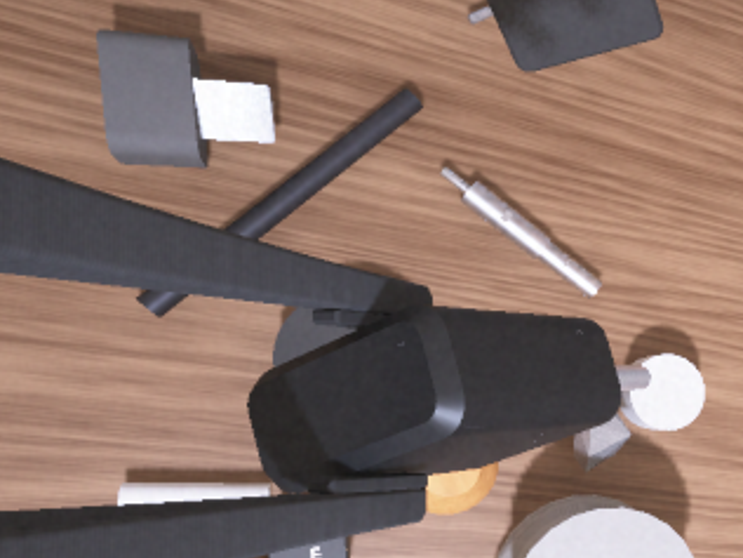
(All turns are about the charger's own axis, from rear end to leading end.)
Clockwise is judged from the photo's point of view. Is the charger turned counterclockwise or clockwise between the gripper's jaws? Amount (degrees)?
Counterclockwise, 18°
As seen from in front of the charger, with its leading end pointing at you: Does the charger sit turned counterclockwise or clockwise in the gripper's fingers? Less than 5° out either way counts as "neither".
Clockwise
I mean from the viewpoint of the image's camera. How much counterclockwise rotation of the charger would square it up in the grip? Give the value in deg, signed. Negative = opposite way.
-18
